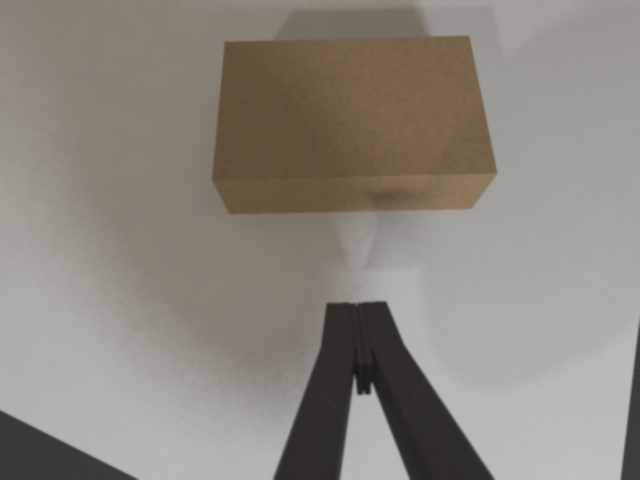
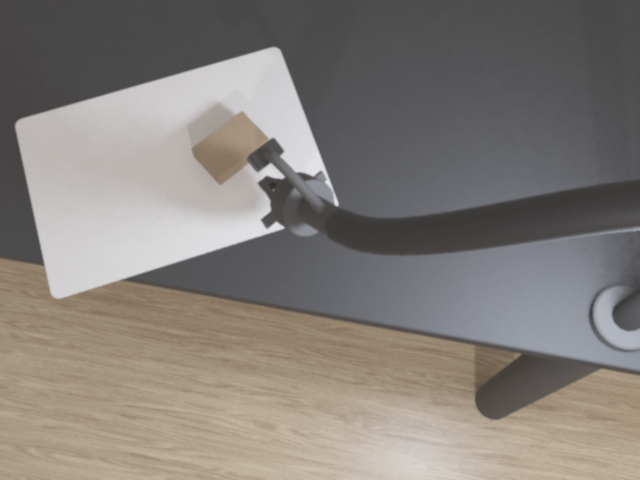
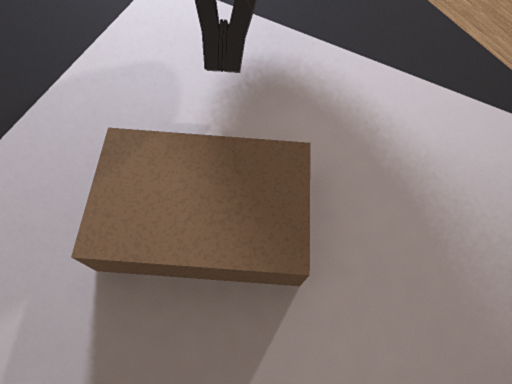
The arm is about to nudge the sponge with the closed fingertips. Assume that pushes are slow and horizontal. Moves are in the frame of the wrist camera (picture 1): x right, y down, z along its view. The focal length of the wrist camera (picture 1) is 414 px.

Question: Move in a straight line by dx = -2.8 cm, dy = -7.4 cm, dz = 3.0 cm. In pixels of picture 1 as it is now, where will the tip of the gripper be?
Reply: (277, 111)

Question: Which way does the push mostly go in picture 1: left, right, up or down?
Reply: up

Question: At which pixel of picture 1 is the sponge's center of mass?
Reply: (348, 125)

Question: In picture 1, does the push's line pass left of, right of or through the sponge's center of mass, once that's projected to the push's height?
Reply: Left of it

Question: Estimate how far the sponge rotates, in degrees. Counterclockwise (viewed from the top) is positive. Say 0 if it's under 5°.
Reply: -30
